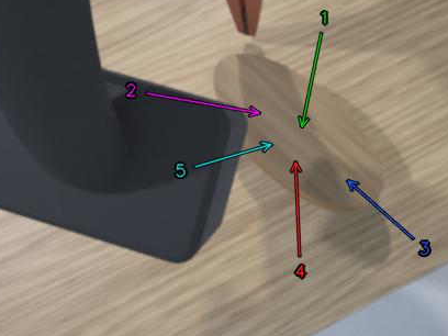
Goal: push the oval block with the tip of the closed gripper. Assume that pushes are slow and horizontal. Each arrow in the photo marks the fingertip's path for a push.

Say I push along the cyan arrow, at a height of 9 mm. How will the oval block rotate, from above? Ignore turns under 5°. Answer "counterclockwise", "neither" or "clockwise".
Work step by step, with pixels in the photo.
The push goes from (195, 166) to (270, 144).
In the photo, it goes mostly right.
The center of mass is at (294, 134).
The push's line passes through the center of mass.
Pushing right, through the center of mass, slides it with almost no turn.
Answer: neither
